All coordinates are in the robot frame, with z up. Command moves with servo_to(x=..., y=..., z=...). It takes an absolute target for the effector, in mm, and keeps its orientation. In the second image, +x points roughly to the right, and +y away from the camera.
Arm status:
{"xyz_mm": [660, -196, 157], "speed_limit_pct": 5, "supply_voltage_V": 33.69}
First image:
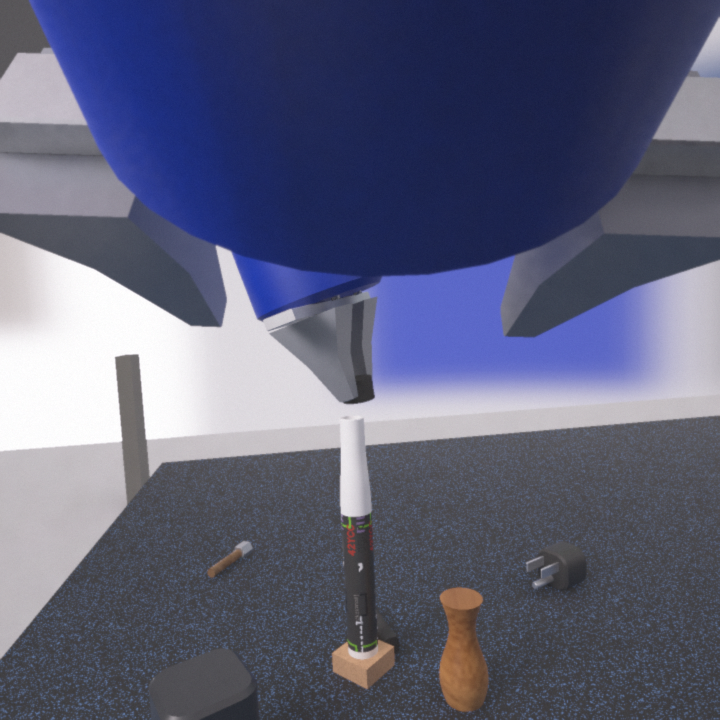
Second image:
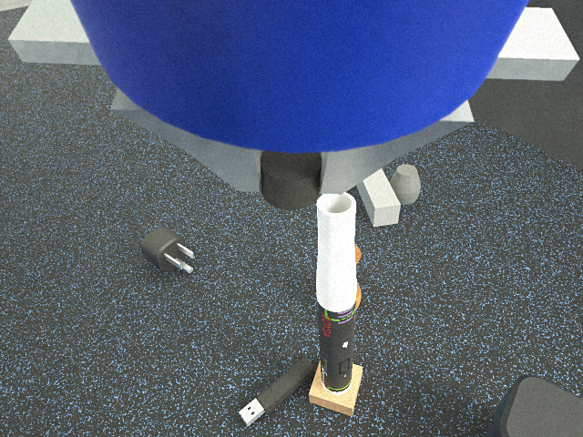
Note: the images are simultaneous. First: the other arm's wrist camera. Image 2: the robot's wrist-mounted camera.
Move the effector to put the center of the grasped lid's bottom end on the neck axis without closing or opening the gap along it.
servo_to(x=675, y=-194, z=157)
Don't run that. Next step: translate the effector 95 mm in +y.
servo_to(x=660, y=-101, z=157)
